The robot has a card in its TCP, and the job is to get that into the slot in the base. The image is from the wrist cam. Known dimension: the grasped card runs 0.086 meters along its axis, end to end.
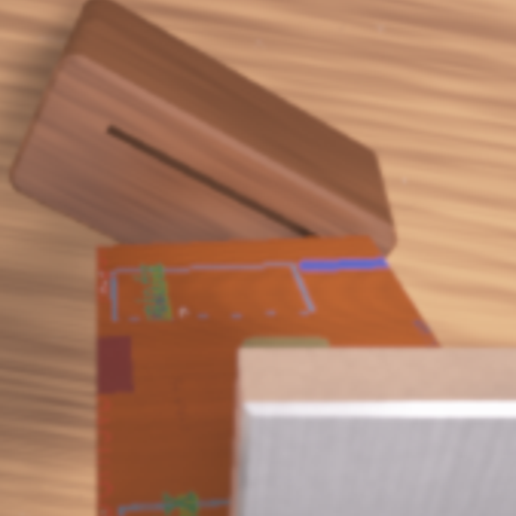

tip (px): [234, 241]
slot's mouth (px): [234, 195]
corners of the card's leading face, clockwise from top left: [103, 244], [362, 234], [361, 239], [104, 249]
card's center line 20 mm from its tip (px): [248, 286]
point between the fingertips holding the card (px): [279, 399]
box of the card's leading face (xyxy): [103, 234, 362, 249]
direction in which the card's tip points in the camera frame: [-0.08, -0.55, 0.83]
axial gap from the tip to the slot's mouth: 5.2 mm
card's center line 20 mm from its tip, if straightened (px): [233, 298]
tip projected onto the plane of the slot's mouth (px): [234, 228]
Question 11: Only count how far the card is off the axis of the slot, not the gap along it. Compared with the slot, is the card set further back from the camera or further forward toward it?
Further back
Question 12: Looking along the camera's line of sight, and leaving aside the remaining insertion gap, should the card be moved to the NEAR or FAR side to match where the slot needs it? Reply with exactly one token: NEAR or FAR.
NEAR
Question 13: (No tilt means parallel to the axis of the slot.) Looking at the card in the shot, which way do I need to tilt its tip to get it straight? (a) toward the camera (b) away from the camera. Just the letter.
a
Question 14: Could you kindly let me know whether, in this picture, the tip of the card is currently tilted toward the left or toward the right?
The tip is tilted toward the left.
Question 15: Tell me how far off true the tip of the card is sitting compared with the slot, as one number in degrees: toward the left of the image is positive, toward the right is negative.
8°
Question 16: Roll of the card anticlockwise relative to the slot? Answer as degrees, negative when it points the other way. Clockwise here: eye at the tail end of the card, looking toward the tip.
29
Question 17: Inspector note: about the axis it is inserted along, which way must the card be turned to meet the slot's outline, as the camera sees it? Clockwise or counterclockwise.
clockwise
